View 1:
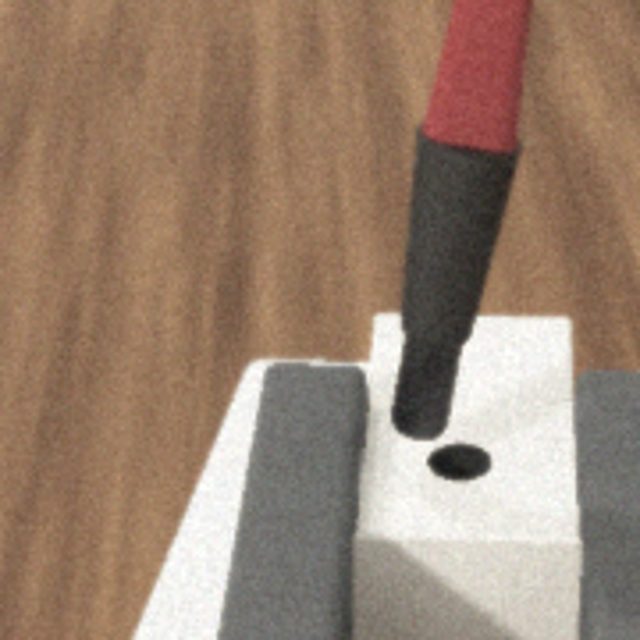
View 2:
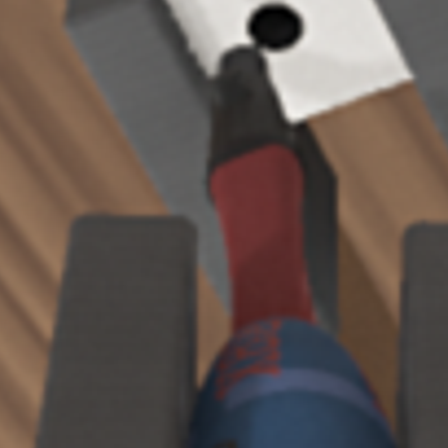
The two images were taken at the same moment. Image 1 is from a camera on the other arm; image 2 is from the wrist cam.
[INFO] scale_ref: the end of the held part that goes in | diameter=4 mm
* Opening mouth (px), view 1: [459, 462]
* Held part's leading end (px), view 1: [417, 430]
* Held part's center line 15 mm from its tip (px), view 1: [454, 221]
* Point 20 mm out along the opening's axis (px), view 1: [465, 198]
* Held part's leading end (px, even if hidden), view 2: [242, 65]
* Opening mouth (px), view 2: [275, 27]
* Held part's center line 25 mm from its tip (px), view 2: [259, 207]
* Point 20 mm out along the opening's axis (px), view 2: [269, 180]
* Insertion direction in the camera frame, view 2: [0.00, -0.45, 0.89]
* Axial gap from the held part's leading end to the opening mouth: 0.3 cm
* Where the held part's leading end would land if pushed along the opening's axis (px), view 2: [243, 45]
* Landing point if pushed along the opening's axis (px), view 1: [417, 465]
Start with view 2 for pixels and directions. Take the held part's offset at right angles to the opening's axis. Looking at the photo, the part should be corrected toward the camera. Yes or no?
Yes
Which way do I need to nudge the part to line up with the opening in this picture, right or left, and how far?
Right, 2 mm
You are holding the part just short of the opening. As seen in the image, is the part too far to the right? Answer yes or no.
No
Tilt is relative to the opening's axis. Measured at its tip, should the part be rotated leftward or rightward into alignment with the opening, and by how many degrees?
Rightward, 3.9°
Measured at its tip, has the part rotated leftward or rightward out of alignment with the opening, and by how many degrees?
Leftward, 3.9°
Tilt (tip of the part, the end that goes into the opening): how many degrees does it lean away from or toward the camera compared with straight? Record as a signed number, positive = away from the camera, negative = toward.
10.8°
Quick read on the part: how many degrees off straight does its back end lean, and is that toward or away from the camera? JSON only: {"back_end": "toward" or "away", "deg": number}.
{"back_end": "toward", "deg": 10.8}
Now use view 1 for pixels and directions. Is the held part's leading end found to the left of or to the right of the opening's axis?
Left
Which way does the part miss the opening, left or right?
left
